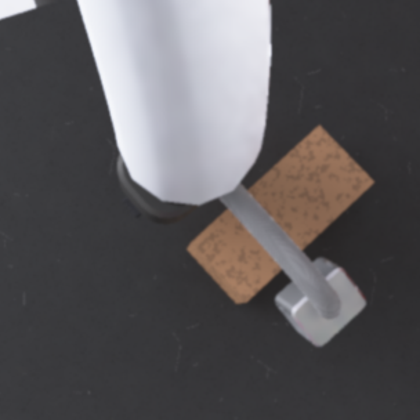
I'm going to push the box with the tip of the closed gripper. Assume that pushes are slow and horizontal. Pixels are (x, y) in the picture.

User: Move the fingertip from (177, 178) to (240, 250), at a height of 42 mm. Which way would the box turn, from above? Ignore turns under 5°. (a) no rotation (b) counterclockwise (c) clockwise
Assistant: b
